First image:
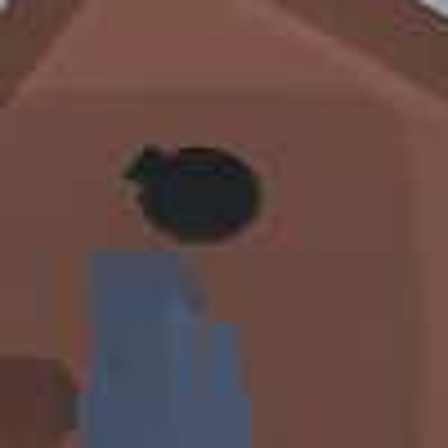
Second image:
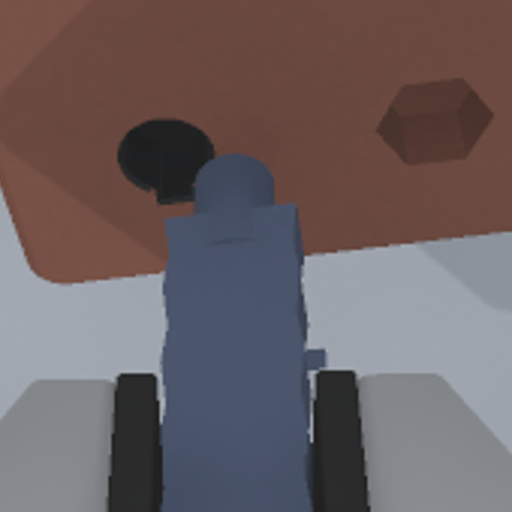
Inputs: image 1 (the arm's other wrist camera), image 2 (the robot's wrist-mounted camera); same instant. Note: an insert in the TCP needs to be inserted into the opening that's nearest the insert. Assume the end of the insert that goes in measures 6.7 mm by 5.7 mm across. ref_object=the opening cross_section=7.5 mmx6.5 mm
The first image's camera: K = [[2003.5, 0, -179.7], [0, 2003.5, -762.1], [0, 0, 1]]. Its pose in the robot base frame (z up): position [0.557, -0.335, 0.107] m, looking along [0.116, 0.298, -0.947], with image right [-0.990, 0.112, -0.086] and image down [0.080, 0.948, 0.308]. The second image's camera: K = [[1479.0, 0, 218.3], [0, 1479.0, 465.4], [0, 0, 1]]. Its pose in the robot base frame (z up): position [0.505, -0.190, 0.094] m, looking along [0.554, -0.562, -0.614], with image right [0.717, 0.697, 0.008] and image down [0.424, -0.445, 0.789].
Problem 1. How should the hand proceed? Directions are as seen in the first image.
Move the insert 3 mm to the right and 4 mm nearer to the camera. Then slide it straight in.
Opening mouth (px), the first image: (199, 195)
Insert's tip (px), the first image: (149, 287)
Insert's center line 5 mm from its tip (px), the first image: (156, 359)
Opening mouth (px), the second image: (166, 157)
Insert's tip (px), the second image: (234, 183)
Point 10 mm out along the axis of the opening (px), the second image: (164, 253)
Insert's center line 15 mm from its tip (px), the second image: (236, 337)
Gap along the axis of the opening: 3 mm
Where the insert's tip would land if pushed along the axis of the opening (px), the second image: (233, 154)
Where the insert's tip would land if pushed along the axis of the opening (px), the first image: (146, 245)
